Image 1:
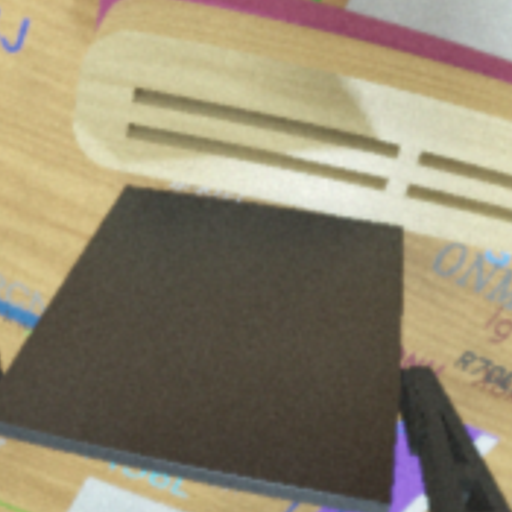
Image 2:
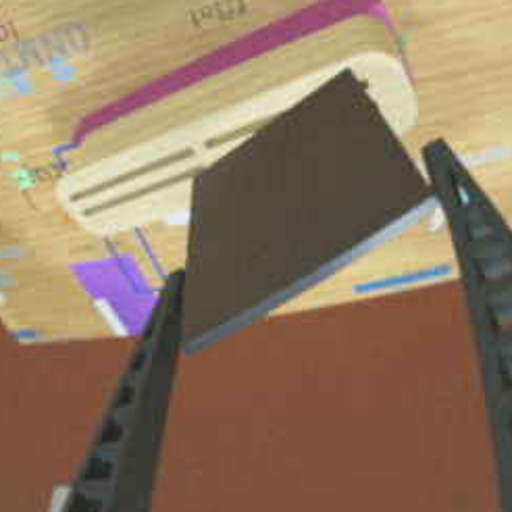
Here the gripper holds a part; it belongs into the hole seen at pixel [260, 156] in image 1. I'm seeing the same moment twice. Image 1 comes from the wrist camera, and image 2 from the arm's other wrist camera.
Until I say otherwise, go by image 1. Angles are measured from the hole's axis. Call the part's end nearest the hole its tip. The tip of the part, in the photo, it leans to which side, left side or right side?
right

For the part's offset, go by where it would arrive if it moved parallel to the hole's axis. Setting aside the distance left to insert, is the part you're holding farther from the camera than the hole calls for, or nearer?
Farther

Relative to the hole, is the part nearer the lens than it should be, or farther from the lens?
Farther

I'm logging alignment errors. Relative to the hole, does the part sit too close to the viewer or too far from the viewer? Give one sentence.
It sits too far from the viewer.

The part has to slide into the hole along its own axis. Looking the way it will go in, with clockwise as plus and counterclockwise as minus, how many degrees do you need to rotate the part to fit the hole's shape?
+10°

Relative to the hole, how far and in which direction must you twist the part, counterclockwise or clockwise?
Twist it 10° clockwise.

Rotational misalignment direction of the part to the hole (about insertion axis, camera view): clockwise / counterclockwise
counterclockwise
